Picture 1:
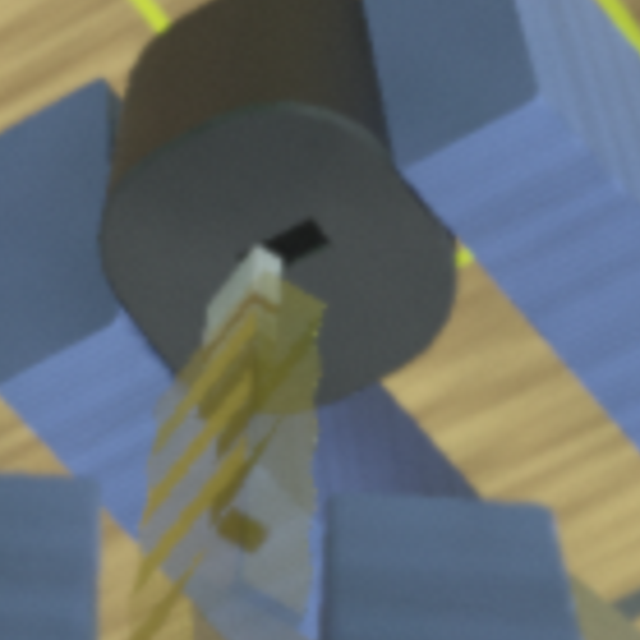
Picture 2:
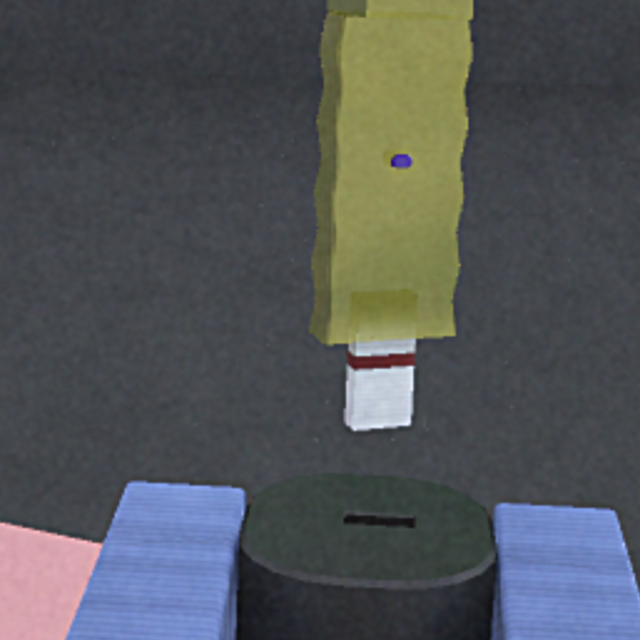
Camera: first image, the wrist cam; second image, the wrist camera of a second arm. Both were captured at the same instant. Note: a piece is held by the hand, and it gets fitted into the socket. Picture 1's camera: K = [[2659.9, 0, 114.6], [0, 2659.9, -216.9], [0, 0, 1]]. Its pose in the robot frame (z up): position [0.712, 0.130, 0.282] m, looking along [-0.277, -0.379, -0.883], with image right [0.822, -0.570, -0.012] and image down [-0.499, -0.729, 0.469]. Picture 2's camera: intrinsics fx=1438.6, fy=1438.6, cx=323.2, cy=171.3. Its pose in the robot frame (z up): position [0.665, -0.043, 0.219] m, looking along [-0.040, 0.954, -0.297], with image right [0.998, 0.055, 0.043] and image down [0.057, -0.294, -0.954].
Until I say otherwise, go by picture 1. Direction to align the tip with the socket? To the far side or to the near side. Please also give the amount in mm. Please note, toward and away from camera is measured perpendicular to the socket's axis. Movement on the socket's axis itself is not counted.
1.9 mm to the far side

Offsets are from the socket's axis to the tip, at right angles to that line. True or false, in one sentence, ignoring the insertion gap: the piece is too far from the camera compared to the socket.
False, it is not too far from the camera.

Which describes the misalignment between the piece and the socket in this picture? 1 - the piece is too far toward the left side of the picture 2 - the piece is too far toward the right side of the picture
1

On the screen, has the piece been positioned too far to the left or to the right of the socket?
It has been positioned too far to the left.

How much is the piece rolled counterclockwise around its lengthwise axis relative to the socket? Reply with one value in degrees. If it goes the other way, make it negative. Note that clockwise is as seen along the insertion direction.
23

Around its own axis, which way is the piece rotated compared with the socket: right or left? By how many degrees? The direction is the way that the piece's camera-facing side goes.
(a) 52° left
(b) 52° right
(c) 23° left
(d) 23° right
c

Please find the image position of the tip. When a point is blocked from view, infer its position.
(244, 281)

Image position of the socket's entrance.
(282, 251)

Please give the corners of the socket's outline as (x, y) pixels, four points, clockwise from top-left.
(234, 259), (311, 218), (329, 244), (253, 284)

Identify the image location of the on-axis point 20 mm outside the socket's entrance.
(267, 473)

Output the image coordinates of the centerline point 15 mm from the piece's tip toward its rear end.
(229, 453)

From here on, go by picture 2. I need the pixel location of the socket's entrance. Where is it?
(378, 519)

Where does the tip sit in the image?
(377, 424)

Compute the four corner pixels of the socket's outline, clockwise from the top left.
(344, 512), (413, 516), (413, 526), (343, 522)

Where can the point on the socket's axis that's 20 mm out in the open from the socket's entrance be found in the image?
(392, 251)

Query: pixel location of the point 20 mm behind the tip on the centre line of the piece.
(391, 157)

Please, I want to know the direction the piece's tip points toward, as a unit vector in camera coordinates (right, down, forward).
[-0.04, 0.98, 0.17]

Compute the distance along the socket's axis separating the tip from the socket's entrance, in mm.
6.3

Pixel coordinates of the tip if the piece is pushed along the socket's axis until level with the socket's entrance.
(373, 504)

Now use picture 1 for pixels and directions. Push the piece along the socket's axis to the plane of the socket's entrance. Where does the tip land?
(249, 219)

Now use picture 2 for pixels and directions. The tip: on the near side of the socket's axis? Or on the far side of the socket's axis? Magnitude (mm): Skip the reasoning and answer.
2.7 mm to the far side

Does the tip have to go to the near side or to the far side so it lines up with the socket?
Near side
